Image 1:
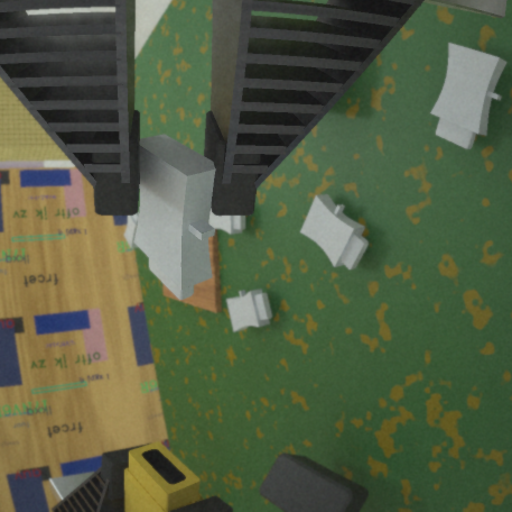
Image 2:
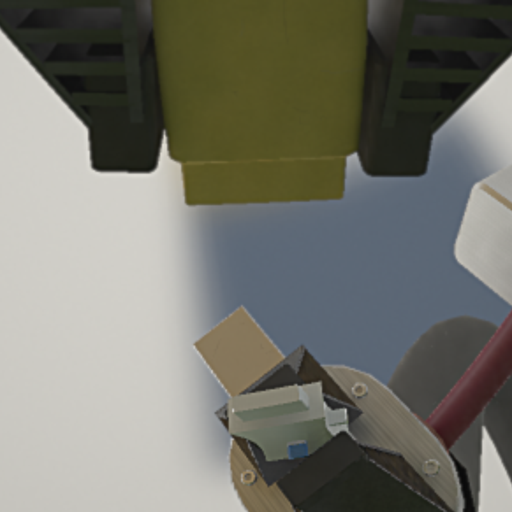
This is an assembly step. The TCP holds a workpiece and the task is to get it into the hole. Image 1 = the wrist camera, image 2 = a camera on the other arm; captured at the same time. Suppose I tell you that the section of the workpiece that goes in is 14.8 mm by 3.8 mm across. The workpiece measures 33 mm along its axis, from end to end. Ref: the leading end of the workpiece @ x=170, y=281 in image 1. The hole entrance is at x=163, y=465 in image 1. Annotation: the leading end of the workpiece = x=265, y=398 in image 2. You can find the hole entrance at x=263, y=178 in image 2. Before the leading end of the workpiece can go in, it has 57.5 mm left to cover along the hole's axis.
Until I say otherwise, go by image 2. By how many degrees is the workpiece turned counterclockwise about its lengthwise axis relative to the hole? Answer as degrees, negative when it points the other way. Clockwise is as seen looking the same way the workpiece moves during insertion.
0
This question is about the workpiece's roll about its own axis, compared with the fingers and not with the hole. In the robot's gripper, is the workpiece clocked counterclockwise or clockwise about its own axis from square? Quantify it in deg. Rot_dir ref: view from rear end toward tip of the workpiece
31° counterclockwise
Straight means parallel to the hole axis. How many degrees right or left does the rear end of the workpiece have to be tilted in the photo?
18° left.
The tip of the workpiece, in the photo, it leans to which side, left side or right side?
left
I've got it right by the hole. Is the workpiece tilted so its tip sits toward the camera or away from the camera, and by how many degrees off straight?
Tip toward the camera, 13°
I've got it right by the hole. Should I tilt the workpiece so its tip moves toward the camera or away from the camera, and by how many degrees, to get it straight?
Tip away from the camera, 13°
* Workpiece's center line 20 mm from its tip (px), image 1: x=172, y=208
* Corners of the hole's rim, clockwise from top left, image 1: x=139, y=453, x=156, y=447, x=188, y=478, x=170, y=485
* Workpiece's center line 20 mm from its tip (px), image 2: x=292, y=425
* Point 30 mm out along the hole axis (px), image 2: x=265, y=313
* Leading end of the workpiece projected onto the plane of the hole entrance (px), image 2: x=262, y=179
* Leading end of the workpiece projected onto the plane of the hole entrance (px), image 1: x=163, y=465
